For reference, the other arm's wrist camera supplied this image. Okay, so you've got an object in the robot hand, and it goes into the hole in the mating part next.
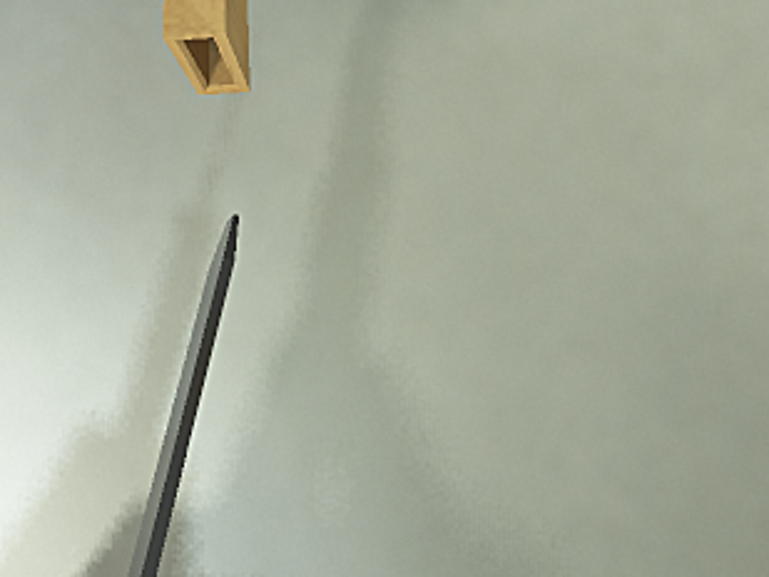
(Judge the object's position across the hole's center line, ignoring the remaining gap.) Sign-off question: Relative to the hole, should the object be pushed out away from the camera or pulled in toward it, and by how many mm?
In toward the camera, 6.4 mm
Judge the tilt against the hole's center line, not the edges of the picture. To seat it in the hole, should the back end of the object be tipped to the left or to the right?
right
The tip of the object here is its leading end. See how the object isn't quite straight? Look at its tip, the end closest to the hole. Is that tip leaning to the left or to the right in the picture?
Right
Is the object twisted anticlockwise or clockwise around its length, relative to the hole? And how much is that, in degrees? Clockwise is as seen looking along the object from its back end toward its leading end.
Clockwise, 17°
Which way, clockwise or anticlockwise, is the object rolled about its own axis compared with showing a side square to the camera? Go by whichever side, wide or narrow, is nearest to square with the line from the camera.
Clockwise
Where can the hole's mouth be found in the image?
(210, 67)
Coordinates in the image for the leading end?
(232, 219)
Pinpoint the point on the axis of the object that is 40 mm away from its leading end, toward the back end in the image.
(164, 485)
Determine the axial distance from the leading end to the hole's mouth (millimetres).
26.1 mm
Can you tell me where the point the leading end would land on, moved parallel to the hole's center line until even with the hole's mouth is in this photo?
(230, 78)
